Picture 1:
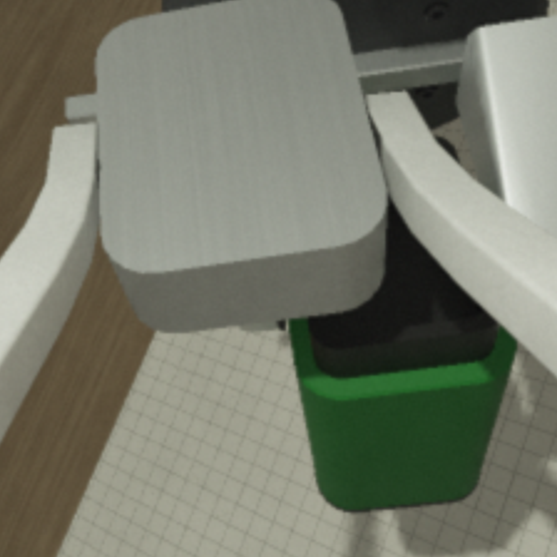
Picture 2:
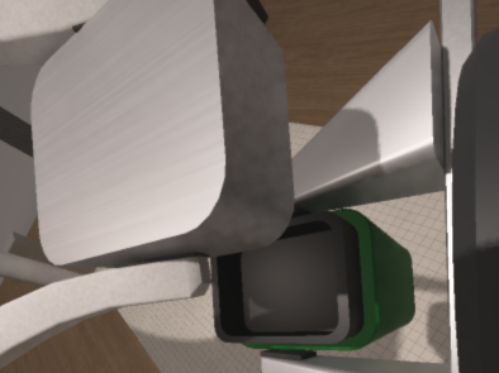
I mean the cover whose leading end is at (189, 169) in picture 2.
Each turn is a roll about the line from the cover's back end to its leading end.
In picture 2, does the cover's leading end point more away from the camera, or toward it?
Away
